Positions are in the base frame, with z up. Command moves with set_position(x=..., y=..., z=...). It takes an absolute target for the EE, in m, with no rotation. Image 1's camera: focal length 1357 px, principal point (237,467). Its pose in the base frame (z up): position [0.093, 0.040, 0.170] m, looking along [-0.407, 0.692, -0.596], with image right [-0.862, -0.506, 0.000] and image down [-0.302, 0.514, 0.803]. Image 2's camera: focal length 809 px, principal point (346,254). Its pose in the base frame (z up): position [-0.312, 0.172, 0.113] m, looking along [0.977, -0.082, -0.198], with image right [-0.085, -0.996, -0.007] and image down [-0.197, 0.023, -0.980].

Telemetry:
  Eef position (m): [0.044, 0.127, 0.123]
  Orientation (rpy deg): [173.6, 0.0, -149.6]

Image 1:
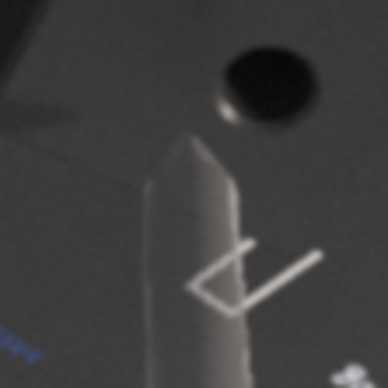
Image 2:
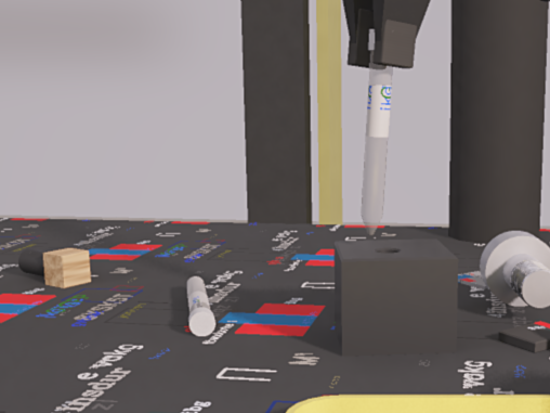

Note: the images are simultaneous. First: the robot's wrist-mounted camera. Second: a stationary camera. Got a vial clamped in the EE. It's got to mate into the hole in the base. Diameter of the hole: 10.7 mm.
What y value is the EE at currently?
0.127
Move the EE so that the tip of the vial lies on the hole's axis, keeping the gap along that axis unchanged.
set_position(x=0.037, y=0.120, z=0.123)
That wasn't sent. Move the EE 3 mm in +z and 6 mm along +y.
set_position(x=0.044, y=0.133, z=0.126)
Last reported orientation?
[173.6, 0.0, -149.6]
